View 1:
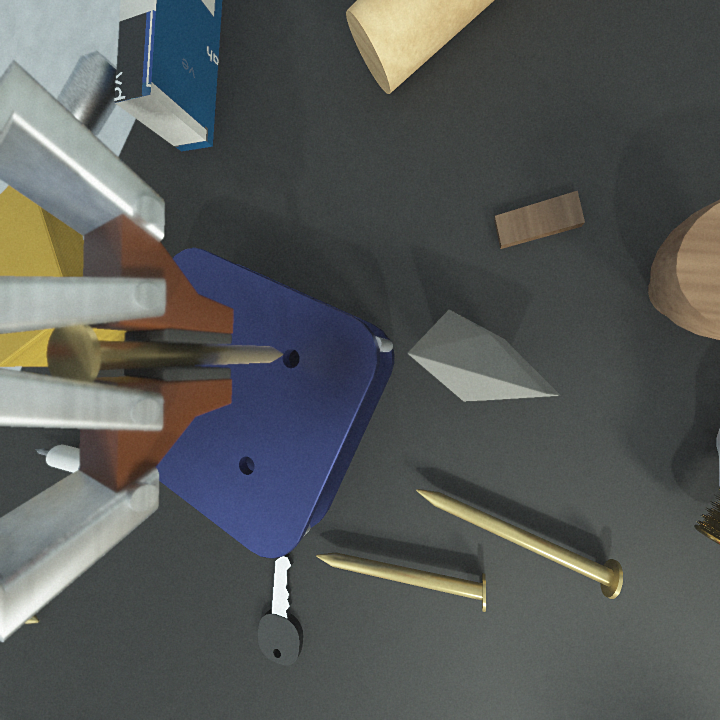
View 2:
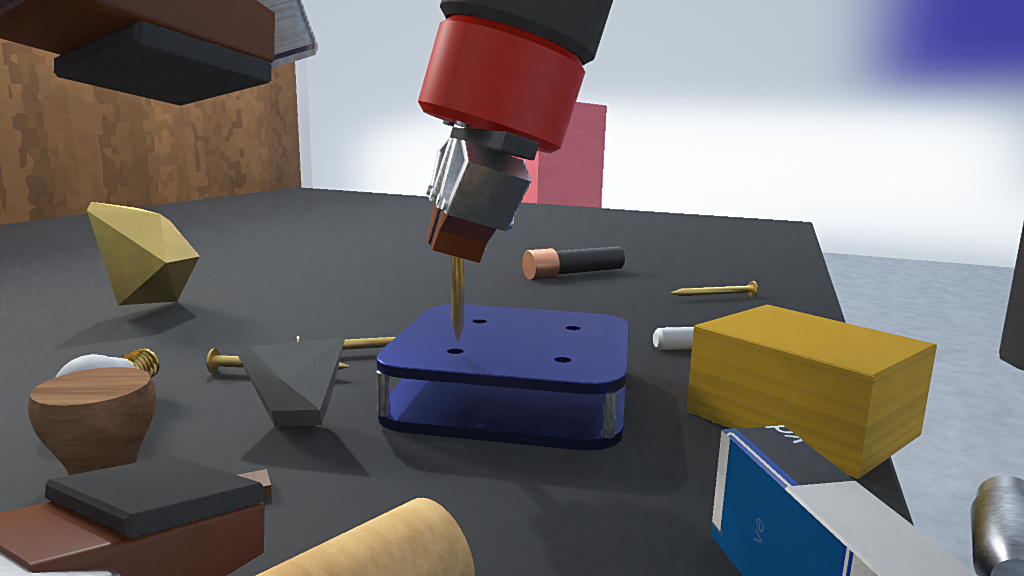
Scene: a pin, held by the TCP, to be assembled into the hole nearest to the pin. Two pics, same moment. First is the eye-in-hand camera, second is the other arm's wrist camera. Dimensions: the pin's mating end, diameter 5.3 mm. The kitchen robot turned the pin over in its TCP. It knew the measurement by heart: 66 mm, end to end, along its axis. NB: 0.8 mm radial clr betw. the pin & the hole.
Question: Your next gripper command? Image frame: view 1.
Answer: Move the pin 1.5 mm down in the image and 0.8 mm closer to the camera. Then push it straight in.
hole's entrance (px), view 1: (291, 358)
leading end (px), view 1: (282, 354)
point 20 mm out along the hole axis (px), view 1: (257, 358)
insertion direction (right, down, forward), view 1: [0.32, 0.01, 0.95]
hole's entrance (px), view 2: (455, 351)
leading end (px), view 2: (457, 341)
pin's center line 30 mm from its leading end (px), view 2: (457, 269)
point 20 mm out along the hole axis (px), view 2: (455, 304)
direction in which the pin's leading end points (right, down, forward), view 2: [-0.02, 0.98, 0.22]
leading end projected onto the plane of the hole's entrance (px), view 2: (457, 352)
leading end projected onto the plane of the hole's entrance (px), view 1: (289, 354)
